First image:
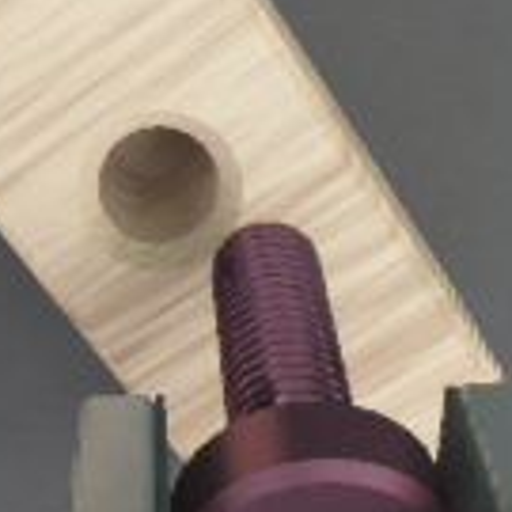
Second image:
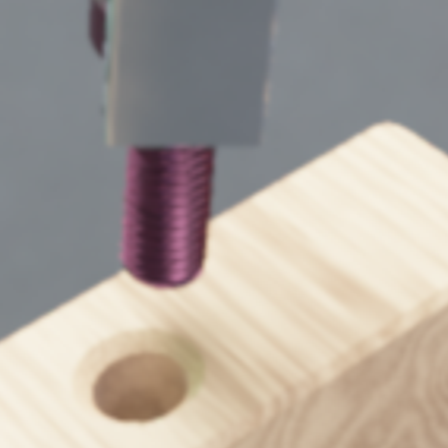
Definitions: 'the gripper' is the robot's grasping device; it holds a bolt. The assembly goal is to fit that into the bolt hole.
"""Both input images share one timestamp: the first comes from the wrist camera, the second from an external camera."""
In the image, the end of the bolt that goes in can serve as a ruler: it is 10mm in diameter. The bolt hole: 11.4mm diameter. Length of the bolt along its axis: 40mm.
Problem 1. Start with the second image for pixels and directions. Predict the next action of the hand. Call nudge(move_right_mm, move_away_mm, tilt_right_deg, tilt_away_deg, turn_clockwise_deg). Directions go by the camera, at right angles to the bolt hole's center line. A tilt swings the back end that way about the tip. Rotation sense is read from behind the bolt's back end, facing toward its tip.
nudge(-5.0, -8.6, -9, 1, 0)
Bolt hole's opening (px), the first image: (159, 193)
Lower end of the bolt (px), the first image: (265, 268)
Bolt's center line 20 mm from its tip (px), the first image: (287, 403)
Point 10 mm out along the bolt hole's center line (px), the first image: (162, 230)
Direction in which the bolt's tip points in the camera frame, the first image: [-0.04, -0.61, 0.79]
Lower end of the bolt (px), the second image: (164, 263)
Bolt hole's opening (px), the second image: (138, 375)
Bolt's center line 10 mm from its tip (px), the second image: (168, 197)
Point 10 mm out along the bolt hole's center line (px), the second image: (127, 312)
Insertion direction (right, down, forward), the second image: [0.06, 0.79, 0.62]
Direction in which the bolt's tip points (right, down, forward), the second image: [-0.10, 0.79, 0.61]
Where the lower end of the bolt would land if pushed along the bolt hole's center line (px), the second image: (172, 316)
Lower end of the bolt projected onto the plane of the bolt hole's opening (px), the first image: (256, 234)
